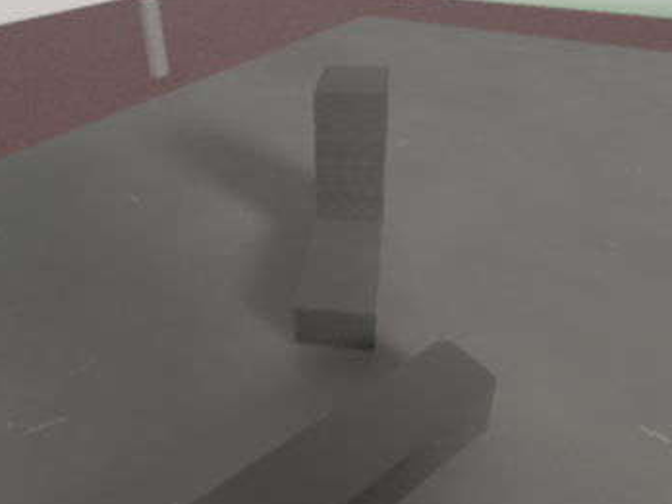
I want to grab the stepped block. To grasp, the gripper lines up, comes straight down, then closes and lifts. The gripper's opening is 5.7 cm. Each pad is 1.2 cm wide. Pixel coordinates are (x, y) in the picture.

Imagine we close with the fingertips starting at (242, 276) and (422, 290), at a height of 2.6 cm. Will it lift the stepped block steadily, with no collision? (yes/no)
no
